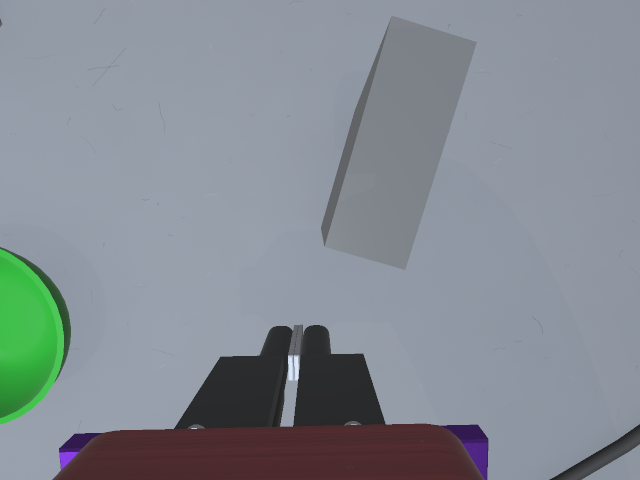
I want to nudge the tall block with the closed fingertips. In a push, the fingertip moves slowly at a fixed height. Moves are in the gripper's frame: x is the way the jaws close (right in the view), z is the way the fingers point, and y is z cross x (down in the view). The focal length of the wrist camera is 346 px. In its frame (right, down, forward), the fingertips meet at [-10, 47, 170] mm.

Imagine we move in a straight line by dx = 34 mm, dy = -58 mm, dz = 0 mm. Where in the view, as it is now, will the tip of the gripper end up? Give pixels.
[366, 214]

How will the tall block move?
It slides, and turns counterclockwise by about 20° (seen from above).
